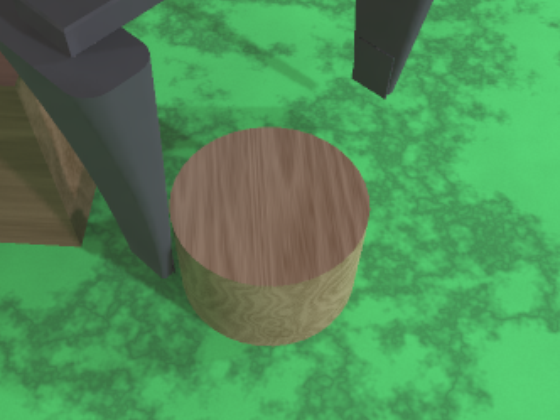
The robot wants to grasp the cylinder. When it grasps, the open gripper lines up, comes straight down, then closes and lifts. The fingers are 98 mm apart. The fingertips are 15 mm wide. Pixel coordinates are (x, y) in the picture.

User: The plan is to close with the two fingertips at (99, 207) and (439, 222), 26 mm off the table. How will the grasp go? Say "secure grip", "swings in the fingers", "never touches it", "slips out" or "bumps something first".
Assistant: secure grip
